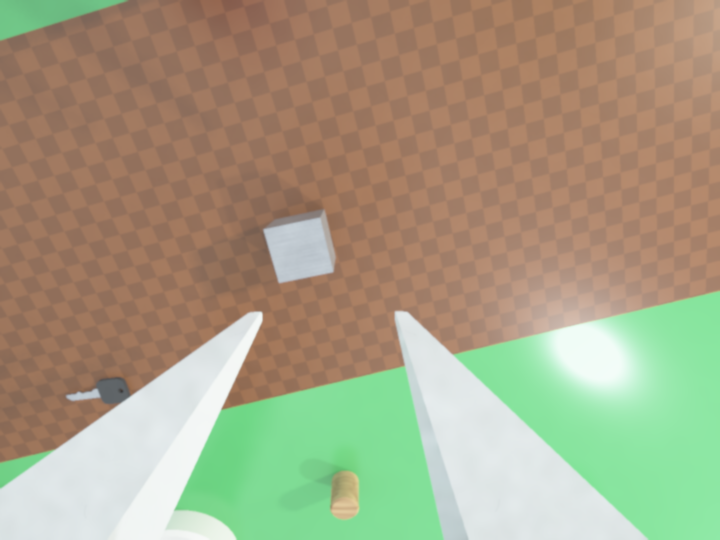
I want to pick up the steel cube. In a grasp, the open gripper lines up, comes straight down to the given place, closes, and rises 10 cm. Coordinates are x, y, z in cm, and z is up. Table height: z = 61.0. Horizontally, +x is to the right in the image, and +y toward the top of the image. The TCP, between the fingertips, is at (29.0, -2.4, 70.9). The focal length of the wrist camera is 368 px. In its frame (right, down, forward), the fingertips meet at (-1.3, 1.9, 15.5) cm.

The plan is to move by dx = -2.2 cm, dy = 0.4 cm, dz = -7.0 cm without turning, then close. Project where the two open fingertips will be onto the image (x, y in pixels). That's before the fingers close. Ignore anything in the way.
(251, 260) and (345, 260)

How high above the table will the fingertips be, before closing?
2.8 cm

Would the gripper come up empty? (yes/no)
no
